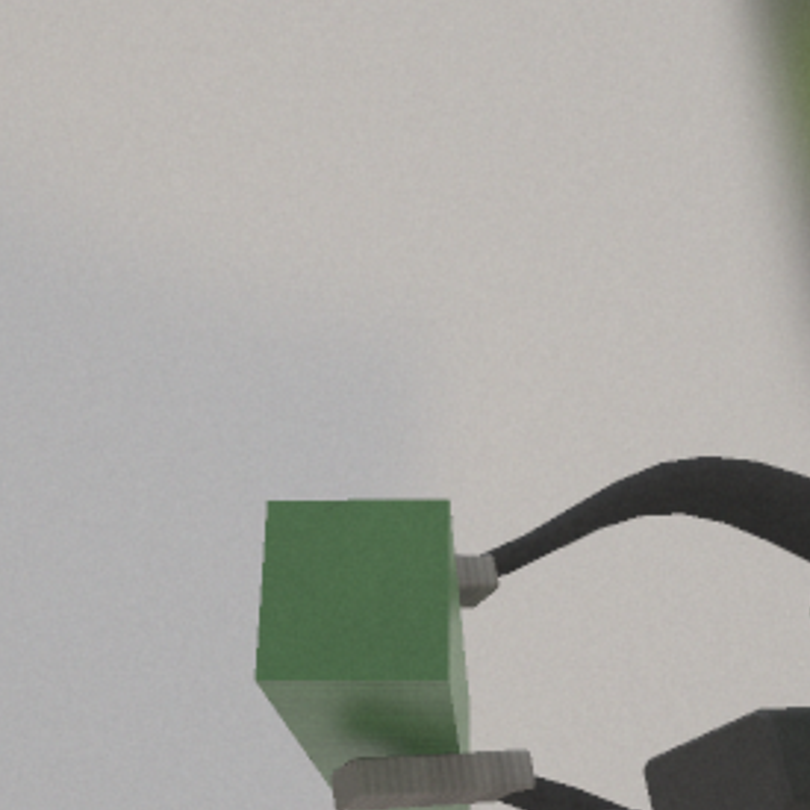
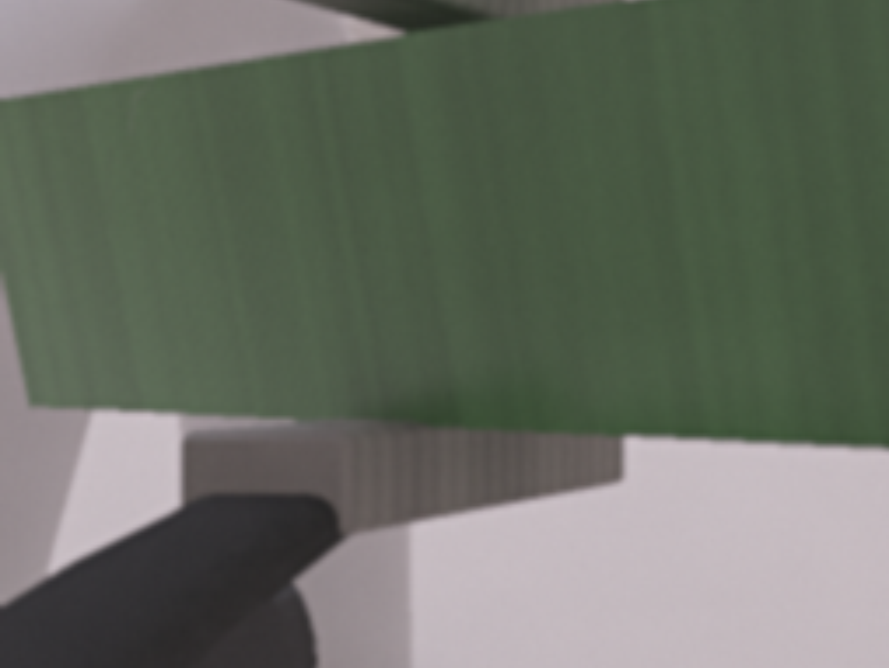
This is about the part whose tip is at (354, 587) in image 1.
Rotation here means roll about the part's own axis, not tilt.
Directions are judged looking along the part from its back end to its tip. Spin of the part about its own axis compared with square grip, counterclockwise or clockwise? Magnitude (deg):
9 deg counterclockwise
